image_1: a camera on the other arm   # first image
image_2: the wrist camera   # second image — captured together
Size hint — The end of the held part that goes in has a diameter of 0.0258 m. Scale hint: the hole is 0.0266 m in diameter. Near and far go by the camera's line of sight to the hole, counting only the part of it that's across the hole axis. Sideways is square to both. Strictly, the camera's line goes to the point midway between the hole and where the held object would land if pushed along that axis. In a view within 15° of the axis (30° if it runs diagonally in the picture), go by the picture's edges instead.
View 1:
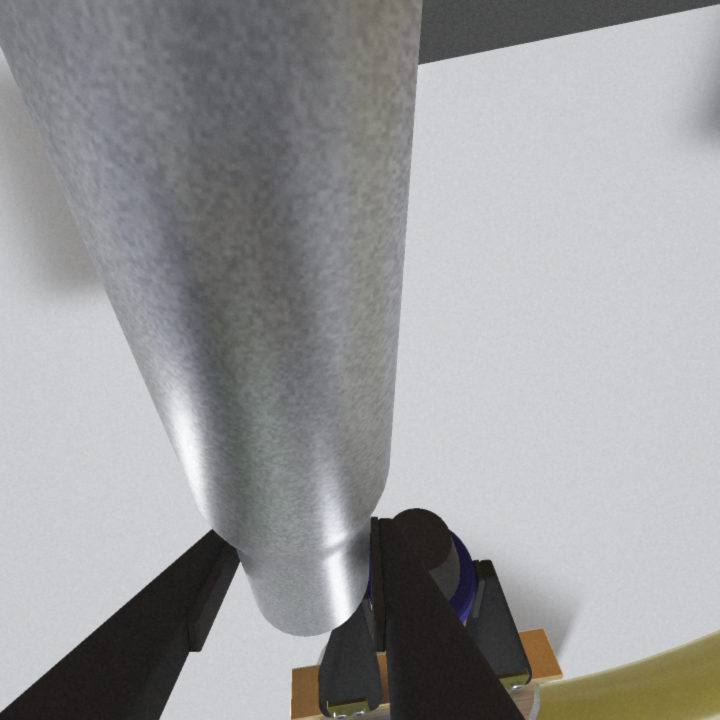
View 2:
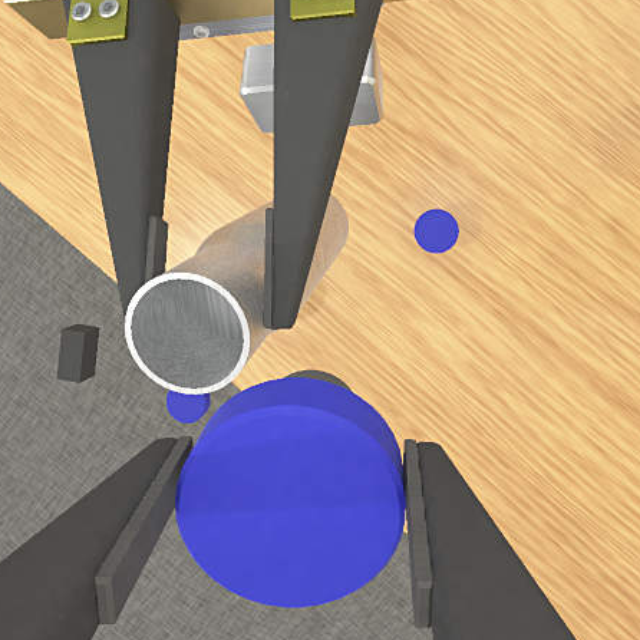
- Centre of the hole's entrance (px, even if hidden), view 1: (311, 569)
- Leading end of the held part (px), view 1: (418, 537)
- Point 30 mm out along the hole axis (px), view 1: (318, 617)
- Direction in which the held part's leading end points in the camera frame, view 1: [-0.10, -0.79, -0.60]
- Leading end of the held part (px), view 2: (311, 414)
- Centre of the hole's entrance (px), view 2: (186, 334)
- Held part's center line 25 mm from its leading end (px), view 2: (294, 494)
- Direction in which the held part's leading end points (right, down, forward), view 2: [-0.01, -0.21, 0.98]
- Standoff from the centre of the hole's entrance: 10.9 mm
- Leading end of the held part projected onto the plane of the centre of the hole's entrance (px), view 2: (322, 388)
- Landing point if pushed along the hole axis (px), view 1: (421, 517)
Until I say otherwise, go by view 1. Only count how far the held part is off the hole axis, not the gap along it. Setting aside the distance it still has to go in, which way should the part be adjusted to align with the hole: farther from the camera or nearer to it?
Nearer
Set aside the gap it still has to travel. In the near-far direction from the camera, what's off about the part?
It's too far from the camera.
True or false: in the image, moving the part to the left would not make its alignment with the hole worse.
True
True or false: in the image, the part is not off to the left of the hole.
True
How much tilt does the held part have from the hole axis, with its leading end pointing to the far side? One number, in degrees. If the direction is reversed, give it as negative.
-1
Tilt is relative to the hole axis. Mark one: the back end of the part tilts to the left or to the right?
right
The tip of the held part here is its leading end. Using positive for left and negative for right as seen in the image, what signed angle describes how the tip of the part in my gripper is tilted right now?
6°
